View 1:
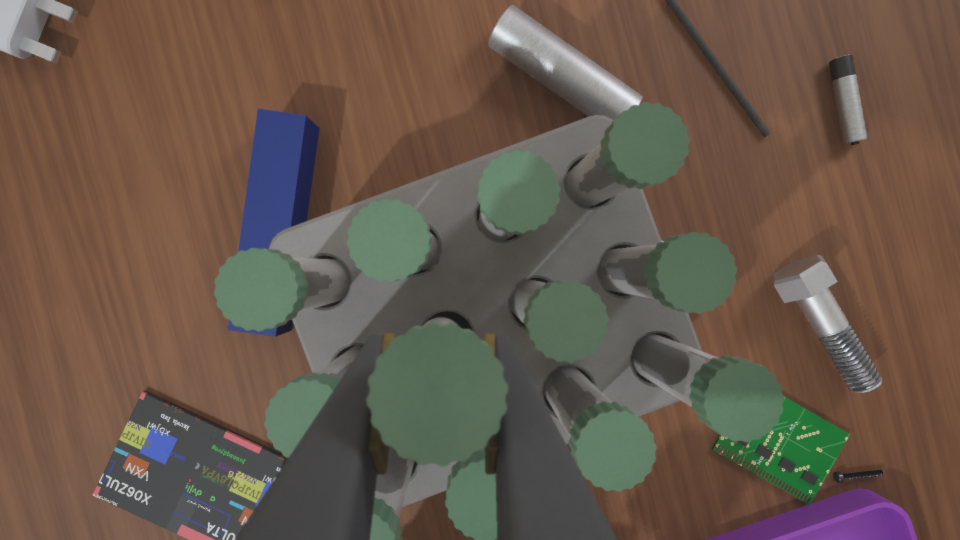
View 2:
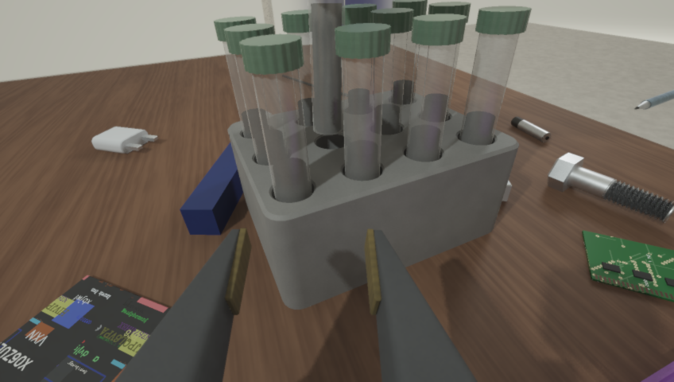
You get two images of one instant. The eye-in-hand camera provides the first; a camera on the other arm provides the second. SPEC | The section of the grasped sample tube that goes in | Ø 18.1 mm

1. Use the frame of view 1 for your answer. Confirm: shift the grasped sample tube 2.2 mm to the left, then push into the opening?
No. That move goes the wrong way. Swing the grasped sample tube's rear end 3 degrees to the left and 4 degrees toward the bottom of the picture, pivoting on its tip. Move the grasped sample tube 2.2 mm to the right. Then guide it straight in.
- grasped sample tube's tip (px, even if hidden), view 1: (440, 340)
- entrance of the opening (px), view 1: (447, 337)
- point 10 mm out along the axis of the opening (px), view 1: (446, 341)
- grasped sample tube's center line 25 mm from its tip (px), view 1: (440, 346)
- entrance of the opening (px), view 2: (332, 140)
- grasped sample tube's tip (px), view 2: (328, 131)
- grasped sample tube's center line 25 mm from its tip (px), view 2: (327, 88)
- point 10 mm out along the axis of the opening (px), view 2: (331, 125)
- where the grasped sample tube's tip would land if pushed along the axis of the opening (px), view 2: (329, 140)
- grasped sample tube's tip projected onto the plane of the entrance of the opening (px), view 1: (441, 338)
